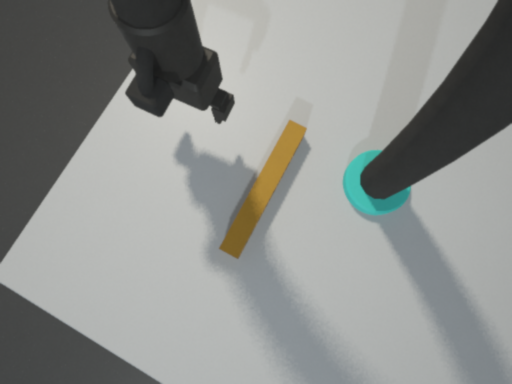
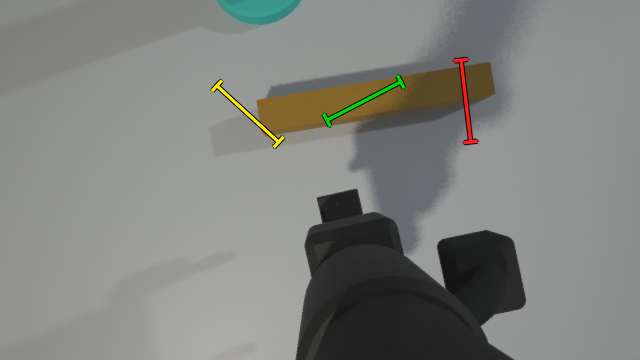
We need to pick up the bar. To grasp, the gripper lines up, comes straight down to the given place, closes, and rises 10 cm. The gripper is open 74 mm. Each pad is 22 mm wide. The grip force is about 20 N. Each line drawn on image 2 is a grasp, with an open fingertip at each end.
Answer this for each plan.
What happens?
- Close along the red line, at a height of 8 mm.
It's held firmly, and lifts cleanly.
